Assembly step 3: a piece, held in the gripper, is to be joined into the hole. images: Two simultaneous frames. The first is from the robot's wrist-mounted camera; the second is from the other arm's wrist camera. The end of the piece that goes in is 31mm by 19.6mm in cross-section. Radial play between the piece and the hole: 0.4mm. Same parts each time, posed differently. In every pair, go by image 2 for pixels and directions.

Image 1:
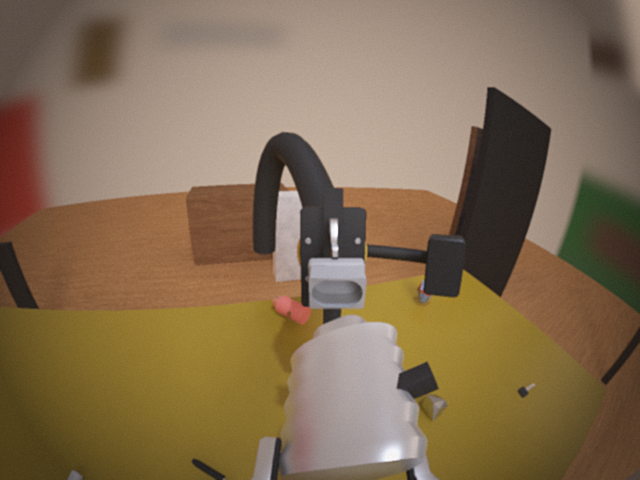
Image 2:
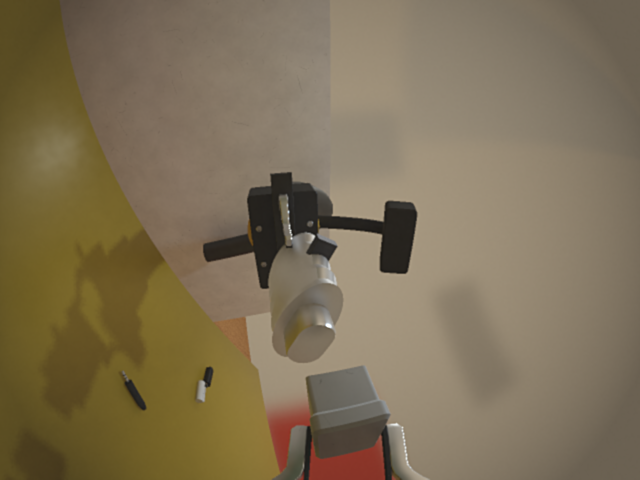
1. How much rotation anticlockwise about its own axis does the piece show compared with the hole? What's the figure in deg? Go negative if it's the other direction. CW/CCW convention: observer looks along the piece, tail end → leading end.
30
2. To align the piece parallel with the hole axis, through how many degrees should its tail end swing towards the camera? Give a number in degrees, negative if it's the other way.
0
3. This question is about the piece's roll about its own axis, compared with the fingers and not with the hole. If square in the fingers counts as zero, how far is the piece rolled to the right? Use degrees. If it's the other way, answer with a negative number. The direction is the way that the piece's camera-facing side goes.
30
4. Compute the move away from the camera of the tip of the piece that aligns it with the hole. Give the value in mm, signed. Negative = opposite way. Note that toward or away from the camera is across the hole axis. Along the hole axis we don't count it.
1.7
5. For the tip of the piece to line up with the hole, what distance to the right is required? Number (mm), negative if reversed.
5.2

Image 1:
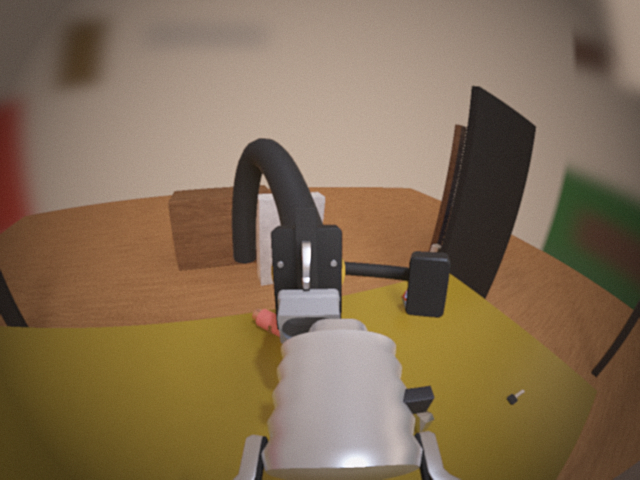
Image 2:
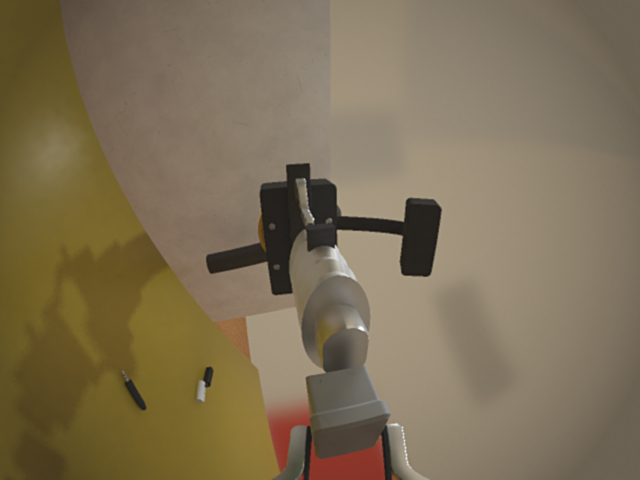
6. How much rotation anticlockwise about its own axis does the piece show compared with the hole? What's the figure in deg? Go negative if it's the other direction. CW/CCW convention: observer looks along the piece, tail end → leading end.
0
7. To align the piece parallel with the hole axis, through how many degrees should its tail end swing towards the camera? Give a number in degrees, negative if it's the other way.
4
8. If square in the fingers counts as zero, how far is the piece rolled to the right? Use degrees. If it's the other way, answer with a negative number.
0
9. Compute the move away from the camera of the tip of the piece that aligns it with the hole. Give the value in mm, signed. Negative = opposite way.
14.3
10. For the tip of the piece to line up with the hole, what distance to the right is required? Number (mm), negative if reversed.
-8.8
